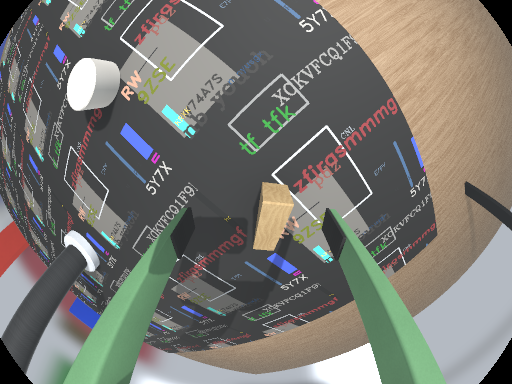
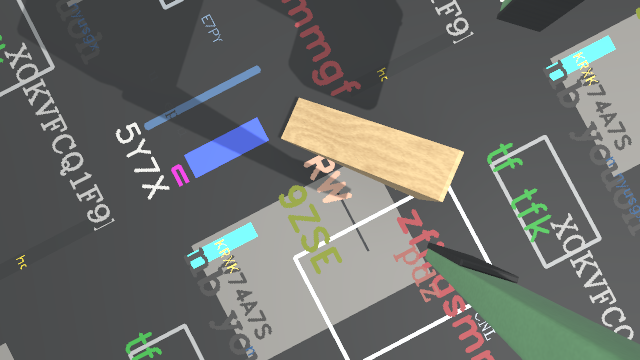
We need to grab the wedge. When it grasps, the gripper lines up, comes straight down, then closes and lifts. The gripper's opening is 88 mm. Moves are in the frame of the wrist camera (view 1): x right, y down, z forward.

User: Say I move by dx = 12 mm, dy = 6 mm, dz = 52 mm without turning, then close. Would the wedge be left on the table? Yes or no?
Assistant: No
